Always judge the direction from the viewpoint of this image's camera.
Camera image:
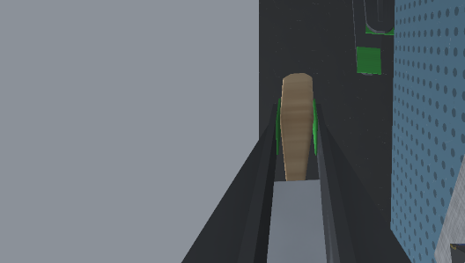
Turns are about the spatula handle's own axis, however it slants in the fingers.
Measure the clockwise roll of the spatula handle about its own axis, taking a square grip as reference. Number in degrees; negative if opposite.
-6
